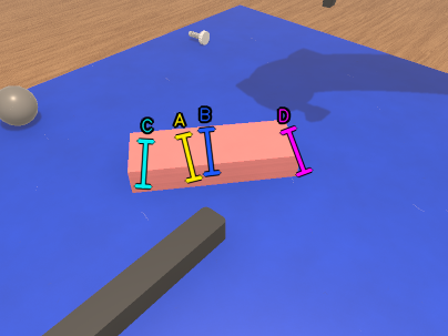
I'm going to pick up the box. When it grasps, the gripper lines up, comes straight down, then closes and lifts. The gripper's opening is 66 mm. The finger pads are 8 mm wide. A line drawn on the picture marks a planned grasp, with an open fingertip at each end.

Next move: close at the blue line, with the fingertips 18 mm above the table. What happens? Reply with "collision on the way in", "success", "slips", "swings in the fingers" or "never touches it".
success
